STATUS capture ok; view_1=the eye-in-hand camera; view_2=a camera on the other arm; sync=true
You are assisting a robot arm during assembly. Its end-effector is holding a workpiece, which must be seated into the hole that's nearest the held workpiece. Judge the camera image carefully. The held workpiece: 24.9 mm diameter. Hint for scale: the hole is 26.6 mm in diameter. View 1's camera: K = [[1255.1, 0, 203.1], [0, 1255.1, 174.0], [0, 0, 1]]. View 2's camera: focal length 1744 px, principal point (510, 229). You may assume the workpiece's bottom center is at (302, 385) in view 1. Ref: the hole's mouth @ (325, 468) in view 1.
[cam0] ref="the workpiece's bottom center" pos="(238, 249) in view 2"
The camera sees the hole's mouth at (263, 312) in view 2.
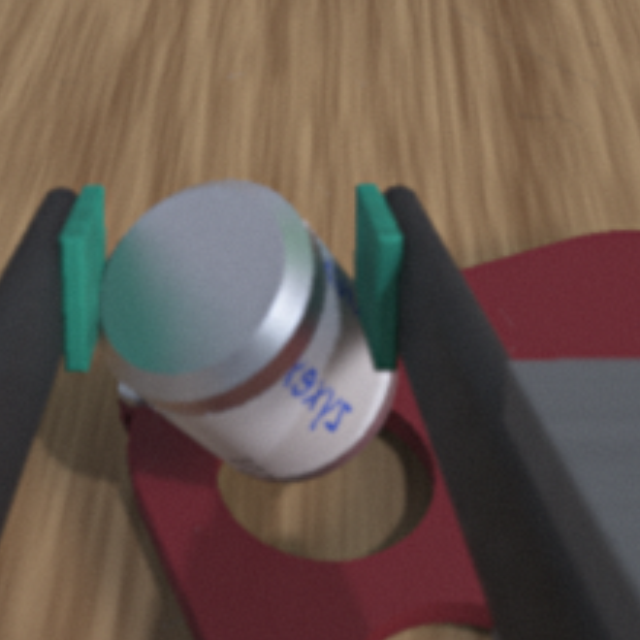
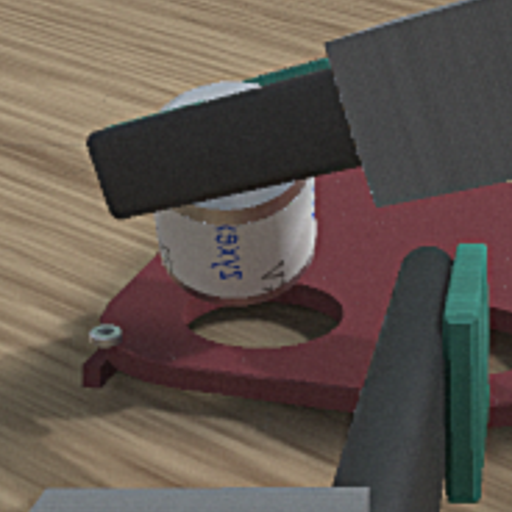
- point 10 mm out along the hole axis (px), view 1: (329, 412)
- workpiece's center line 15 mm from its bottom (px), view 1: (249, 334)
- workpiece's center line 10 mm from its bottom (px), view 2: (235, 212)
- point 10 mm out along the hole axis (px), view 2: (263, 257)
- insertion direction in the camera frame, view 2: [-0.05, 0.93, 0.37]
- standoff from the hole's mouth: 12 mm
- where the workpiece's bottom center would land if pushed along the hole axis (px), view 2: (239, 314)
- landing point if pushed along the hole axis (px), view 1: (299, 451)

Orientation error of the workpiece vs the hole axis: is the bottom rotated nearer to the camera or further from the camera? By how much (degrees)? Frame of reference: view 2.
31° further

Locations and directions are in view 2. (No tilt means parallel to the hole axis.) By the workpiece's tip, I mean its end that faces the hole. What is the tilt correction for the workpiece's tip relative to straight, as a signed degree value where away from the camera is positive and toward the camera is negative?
-31°

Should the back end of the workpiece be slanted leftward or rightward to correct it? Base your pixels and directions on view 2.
It should be slanted rightward.

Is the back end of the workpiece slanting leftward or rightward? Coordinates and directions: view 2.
It slants leftward.

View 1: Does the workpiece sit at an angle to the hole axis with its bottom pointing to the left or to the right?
right

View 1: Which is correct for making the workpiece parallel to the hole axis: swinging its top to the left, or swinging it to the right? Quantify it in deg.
23° right

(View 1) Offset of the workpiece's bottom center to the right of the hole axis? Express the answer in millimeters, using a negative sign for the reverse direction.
-3

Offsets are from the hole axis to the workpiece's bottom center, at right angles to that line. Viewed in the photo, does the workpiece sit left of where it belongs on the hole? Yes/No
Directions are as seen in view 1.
Yes
